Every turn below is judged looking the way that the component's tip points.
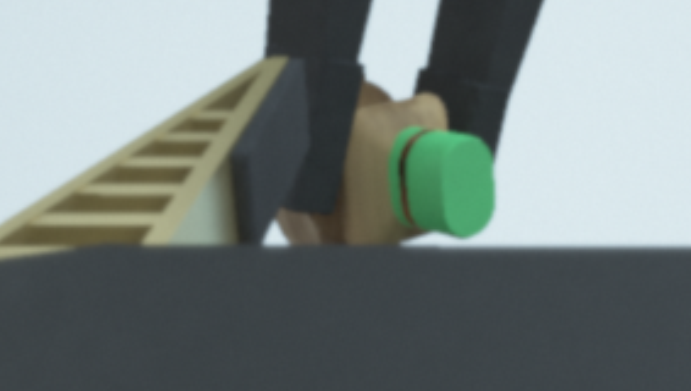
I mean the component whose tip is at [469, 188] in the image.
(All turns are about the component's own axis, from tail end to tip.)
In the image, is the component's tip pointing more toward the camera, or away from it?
toward

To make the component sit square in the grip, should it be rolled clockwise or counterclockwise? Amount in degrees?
counterclockwise, 17 deg
